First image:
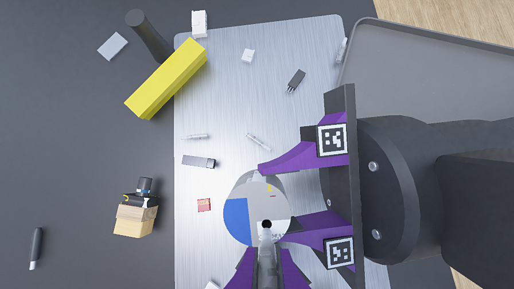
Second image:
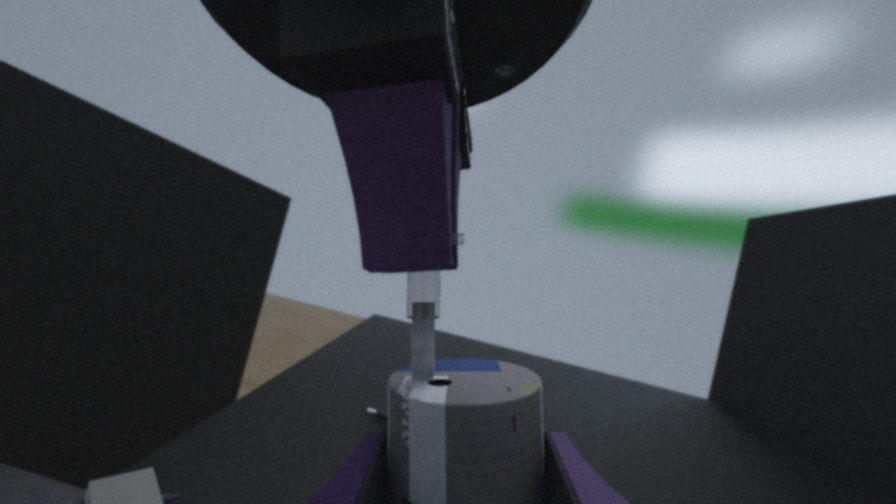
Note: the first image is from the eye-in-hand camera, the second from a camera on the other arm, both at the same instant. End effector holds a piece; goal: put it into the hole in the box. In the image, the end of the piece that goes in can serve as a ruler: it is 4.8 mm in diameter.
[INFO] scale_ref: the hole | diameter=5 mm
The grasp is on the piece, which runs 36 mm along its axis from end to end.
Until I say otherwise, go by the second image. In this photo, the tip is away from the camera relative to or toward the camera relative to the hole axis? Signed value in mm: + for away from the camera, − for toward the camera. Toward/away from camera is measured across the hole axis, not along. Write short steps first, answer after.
The second image: tip at (422, 377), hole at (439, 382)
The first image: tip at (266, 232), hole at (266, 224)
Let g be the gap along the axis, d the offset away from the second image's camera, and s the offset to the right in the second image
s ≈ -3.5 mm
In the second image it looks 1.0 mm out along the axis: 0.96 g + 0.29 d + 0.01 s = 1.0
In the first image it looks -0.1 mm across the axis (right is positive): -0.99 d - 0.17 s = -0.1
Solving: g = 0.9 mm, d = 0.7 mm
=> +0.7
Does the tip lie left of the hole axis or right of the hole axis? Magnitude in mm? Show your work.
Tip at (422, 377), hole at (439, 382)
Gap along the axis ≈ 0.9 mm
Pushed straight in, it lands at (422, 381)
Its miss has a component of 17.2 px left
Scale that way ≈ 4.89 px/mm
Offset = 17.2 / 4.89 = 3.5 mm
=> Left, 3.5 mm
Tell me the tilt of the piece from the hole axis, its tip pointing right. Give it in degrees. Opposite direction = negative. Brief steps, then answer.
Tip at (422, 377)
20 mm back along its center line: (423, 280)
If it were straight, that would be at (421, 280)
The difference has a component of 2.1 px right
At about 4.8 px/mm, that's 2.1 / 4.8 = 0.4 mm
Its tail end leans asin(0.4 / 20) = 1° that way, so its tip points left
=> -1
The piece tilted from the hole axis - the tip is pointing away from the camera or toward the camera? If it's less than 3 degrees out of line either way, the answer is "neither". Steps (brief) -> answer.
If it were straight, the piece would be seen about 74° from end-on
It's seen about 73° from end-on
Its tail end leans 74 - 73 = 1° toward the camera, so its tip points away from the camera
=> neither
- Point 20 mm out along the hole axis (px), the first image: (267, 250)
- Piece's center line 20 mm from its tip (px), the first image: (267, 260)
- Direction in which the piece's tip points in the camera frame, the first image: [0.04, -0.07, 1.00]
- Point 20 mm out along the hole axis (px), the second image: (438, 284)
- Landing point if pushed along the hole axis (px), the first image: (266, 231)
